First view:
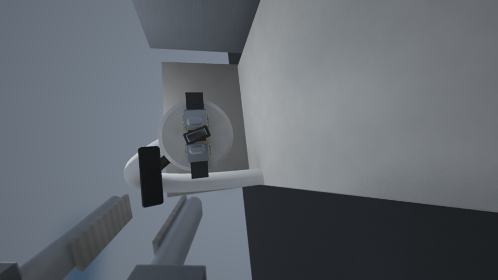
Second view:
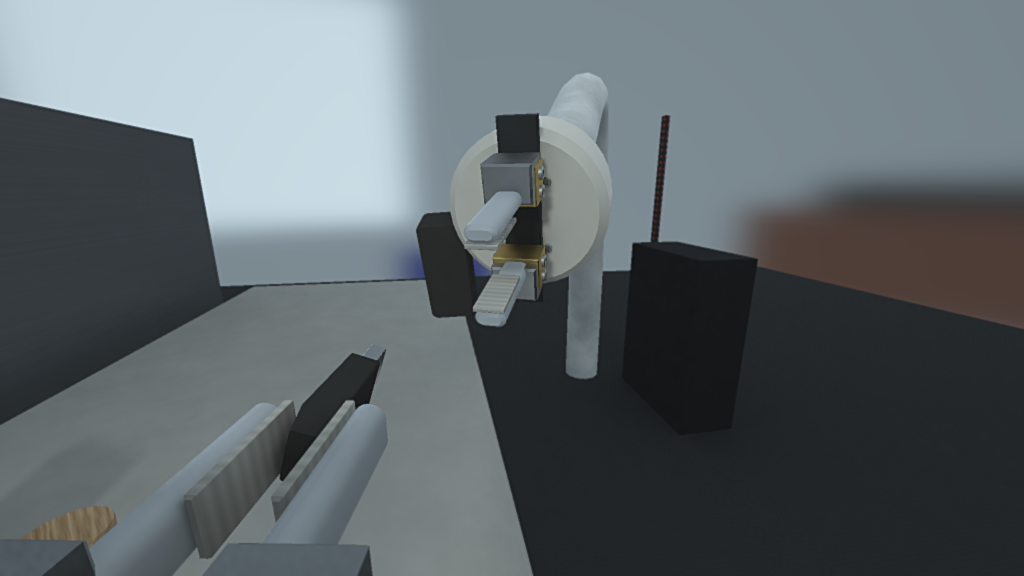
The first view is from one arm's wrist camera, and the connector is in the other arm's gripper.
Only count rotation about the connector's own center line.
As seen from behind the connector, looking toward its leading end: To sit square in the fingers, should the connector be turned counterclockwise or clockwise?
Counterclockwise
